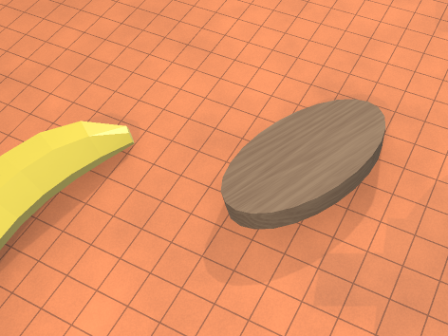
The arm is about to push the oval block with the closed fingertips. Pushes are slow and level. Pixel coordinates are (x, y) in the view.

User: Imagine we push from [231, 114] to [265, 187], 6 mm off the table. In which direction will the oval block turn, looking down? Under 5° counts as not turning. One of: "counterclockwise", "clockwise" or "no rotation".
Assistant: counterclockwise

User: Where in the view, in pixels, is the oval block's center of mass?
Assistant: [306, 161]

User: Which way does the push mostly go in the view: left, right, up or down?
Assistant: down
